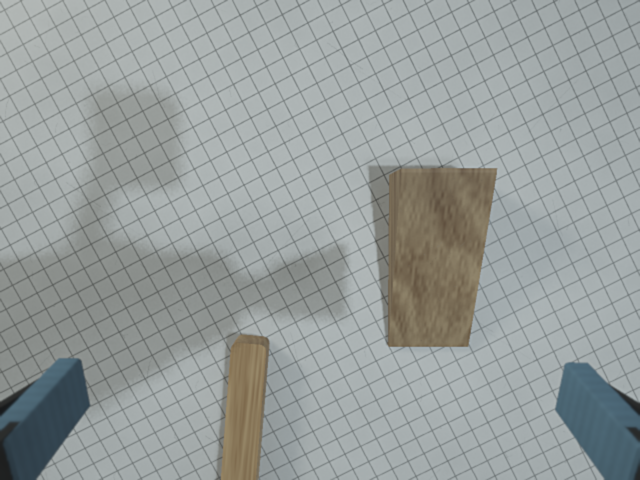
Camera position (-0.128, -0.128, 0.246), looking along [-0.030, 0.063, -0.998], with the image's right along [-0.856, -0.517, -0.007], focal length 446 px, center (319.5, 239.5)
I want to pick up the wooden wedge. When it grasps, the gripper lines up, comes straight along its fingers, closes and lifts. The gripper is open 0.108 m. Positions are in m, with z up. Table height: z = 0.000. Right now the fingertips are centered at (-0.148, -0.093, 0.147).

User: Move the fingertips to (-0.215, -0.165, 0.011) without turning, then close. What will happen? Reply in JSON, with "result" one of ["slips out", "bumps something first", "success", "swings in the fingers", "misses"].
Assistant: {"result": "bumps something first"}

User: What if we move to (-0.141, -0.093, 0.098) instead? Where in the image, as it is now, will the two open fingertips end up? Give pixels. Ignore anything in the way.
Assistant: (142, 316) and (462, 318)

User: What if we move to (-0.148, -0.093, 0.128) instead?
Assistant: (123, 354) and (520, 358)
